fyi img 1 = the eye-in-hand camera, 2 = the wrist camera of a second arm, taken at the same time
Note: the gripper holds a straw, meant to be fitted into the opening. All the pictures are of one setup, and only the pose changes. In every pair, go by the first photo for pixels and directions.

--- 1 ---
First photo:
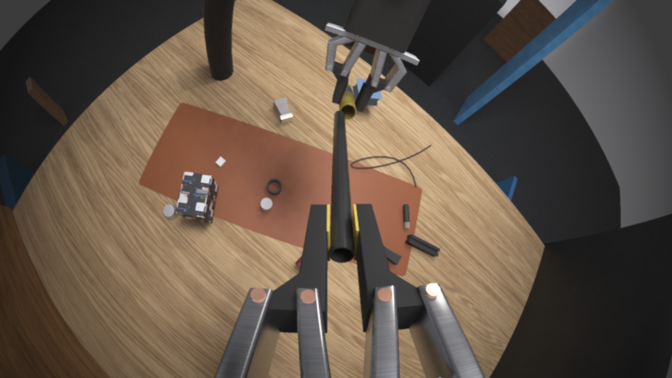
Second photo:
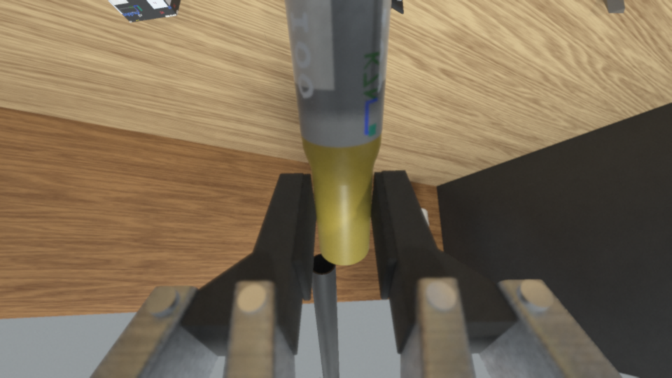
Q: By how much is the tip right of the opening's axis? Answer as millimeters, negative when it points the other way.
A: -8.7

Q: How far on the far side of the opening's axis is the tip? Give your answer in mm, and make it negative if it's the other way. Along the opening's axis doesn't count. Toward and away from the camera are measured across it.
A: -1.3

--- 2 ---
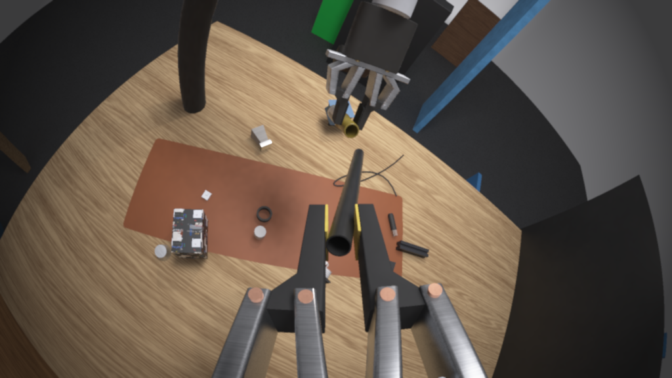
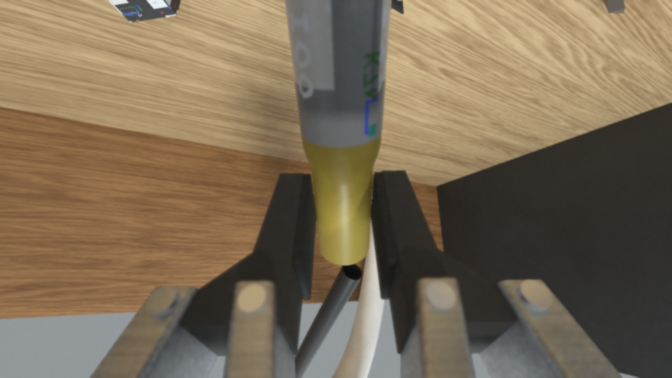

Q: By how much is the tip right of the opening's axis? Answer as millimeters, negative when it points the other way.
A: -0.7

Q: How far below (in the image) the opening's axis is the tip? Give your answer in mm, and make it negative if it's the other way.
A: 13.5

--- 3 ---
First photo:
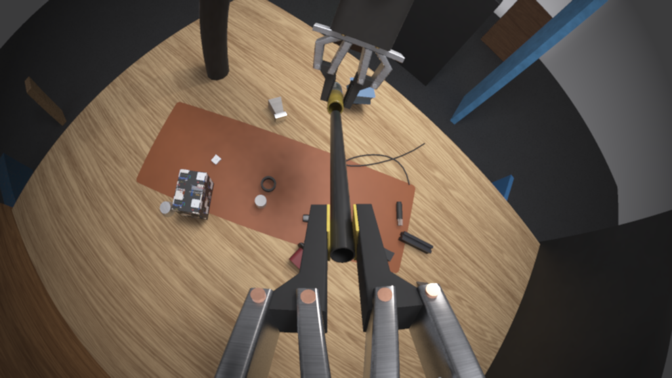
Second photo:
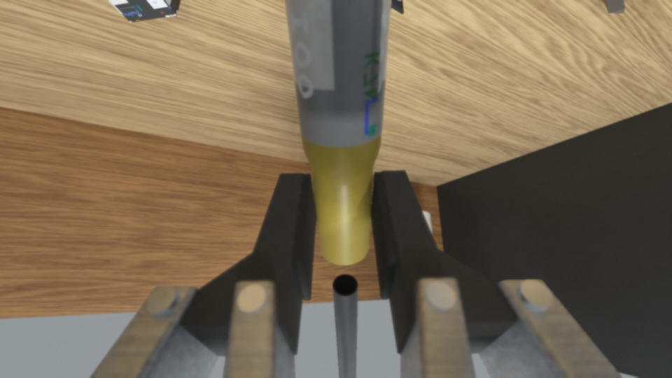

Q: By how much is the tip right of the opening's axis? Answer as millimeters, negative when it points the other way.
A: 0.0

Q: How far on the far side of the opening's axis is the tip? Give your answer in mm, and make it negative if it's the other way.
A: 0.0
